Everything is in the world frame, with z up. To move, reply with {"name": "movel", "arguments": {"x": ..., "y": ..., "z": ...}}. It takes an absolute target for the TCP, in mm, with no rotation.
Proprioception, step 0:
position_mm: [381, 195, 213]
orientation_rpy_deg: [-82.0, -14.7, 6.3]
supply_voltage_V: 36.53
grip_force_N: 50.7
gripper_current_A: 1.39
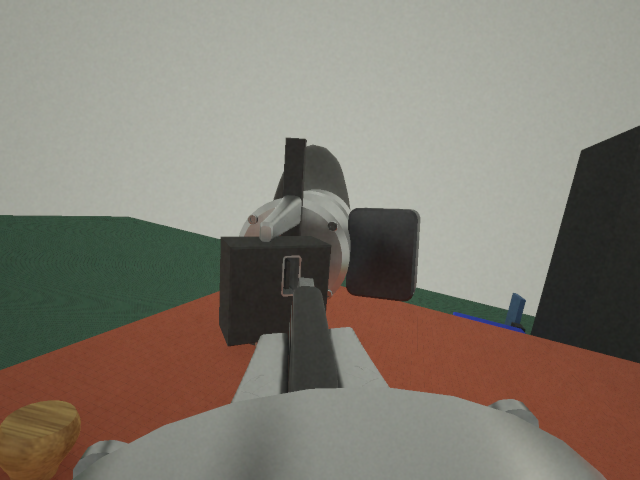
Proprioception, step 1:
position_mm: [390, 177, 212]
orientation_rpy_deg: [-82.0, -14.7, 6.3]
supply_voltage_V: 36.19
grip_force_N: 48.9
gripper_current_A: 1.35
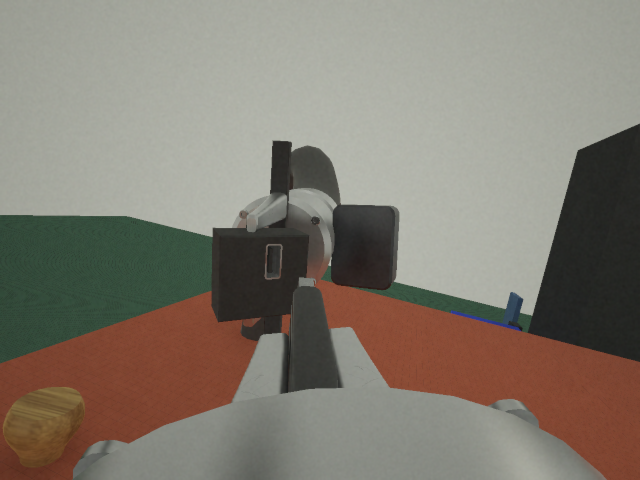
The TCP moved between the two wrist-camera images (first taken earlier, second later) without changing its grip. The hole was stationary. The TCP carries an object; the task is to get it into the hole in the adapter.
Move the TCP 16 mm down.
{"name": "movel", "arguments": {"x": 390, "y": 177, "z": 196}}
